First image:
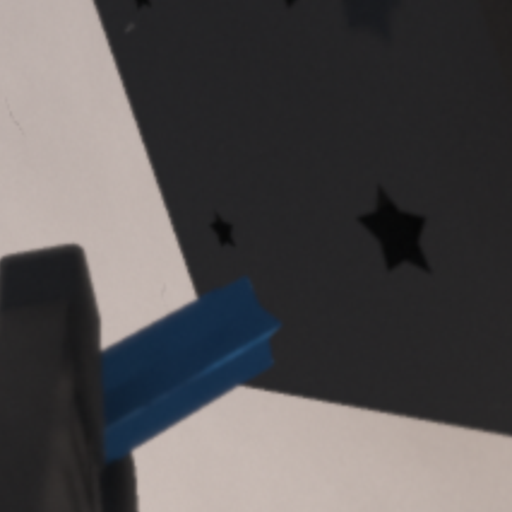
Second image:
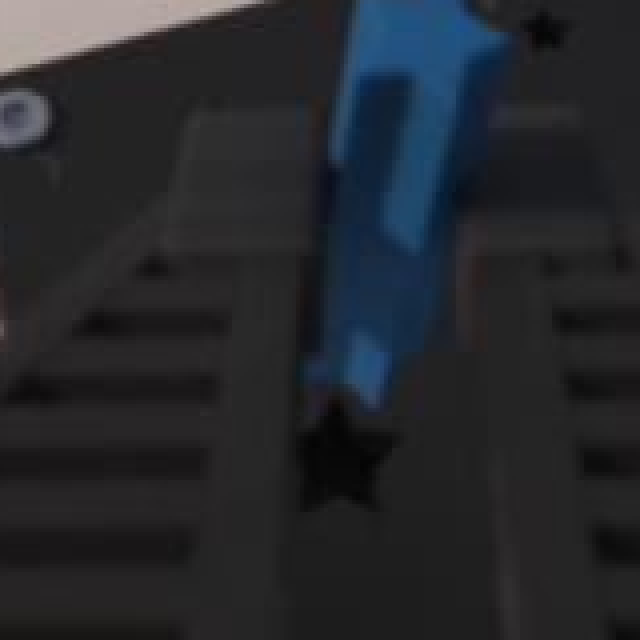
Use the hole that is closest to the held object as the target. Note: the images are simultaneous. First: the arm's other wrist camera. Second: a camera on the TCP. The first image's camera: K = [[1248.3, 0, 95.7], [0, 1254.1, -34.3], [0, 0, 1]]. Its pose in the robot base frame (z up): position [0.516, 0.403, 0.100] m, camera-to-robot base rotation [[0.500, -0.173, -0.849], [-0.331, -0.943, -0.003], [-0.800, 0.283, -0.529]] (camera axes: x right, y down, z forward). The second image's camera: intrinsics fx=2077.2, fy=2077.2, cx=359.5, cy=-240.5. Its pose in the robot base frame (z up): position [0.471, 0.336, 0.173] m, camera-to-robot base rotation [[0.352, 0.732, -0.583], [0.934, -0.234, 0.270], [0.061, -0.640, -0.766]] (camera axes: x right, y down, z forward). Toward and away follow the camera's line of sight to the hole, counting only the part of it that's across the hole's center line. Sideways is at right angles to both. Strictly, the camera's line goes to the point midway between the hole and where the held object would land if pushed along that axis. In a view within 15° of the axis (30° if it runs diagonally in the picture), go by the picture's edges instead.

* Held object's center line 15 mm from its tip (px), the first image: [129, 387]
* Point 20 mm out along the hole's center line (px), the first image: [255, 316]
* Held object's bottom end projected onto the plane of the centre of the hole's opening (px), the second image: [338, 458]
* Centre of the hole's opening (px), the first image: [395, 233]
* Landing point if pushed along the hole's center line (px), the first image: [395, 232]

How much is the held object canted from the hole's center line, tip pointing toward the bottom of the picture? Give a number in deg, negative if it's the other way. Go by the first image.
1
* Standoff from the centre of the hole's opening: 0.0205 m
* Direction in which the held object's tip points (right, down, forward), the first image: [0.79, -0.25, 0.56]
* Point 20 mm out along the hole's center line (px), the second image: [353, 350]

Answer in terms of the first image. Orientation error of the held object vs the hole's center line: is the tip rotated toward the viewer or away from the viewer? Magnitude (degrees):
Away, 2°

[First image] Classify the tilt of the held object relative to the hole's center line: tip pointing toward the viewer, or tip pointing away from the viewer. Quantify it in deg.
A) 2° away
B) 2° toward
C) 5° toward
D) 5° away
A

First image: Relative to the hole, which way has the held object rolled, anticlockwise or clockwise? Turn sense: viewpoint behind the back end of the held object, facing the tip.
Clockwise
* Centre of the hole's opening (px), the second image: [338, 458]
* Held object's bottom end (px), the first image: [250, 318]
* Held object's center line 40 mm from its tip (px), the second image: [422, 59]
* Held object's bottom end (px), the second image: [354, 347]
